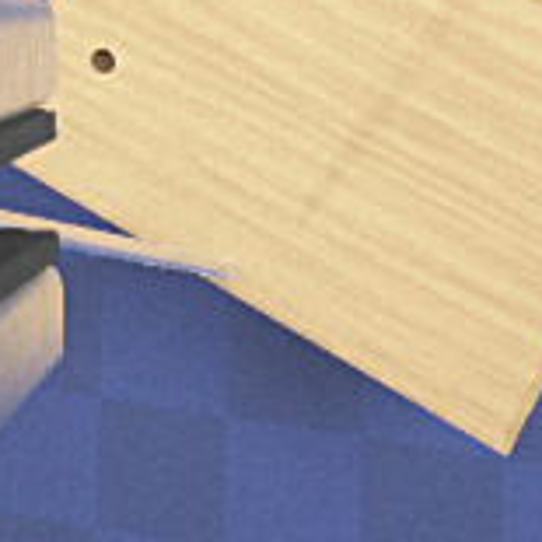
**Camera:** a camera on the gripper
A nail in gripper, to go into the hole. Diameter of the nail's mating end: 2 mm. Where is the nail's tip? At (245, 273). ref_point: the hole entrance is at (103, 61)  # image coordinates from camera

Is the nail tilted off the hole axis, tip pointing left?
No

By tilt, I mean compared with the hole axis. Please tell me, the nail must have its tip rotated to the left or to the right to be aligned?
To the left.

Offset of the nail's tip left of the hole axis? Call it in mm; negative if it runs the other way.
-17

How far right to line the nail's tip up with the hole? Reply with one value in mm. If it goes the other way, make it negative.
-17

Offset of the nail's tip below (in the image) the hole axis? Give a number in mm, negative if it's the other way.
21

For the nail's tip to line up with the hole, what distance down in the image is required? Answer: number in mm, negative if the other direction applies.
-21

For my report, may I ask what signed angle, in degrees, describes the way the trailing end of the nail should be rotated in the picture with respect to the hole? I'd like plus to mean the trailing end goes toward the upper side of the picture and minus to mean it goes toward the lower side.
-15°

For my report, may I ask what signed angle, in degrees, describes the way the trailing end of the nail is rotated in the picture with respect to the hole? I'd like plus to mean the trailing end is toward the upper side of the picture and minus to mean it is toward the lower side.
+15°

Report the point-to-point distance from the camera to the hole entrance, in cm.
19.5 cm

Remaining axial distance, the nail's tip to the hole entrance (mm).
4 mm
